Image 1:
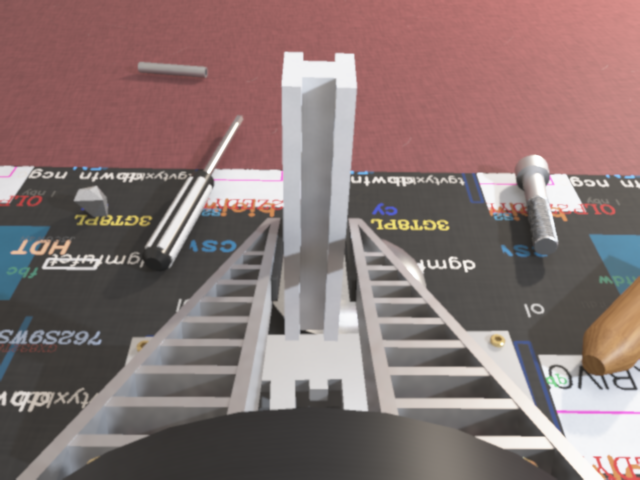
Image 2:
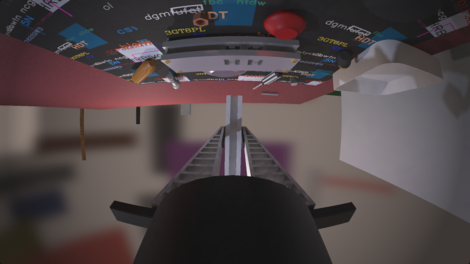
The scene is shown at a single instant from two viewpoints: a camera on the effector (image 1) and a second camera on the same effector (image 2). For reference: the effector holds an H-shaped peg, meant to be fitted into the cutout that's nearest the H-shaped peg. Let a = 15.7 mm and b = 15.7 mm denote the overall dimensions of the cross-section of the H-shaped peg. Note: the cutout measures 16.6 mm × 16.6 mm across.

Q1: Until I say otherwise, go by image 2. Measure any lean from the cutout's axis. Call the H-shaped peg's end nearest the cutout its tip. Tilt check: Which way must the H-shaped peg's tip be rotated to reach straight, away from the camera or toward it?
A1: The tip must be rotated 3° toward the camera.
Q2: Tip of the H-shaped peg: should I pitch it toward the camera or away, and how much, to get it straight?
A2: Toward, 3°
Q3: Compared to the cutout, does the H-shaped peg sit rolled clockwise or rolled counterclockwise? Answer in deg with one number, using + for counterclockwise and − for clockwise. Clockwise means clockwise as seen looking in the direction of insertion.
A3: -2
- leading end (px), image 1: (311, 320)
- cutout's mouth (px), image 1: (319, 398)
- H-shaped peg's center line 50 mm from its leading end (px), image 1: (315, 190)
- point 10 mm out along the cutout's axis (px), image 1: (319, 380)
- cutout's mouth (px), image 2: (232, 62)
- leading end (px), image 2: (234, 97)
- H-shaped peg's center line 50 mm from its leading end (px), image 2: (233, 145)
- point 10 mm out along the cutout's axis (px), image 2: (231, 70)
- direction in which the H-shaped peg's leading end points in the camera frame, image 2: [0.02, -1.00, 0.00]
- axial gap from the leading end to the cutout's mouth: 38.5 mm
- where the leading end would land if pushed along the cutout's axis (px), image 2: (234, 62)
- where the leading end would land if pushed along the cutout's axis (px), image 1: (311, 399)
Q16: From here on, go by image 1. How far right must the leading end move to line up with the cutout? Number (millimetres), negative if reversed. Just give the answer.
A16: +2.8
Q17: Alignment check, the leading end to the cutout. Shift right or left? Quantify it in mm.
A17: right, 2.8 mm
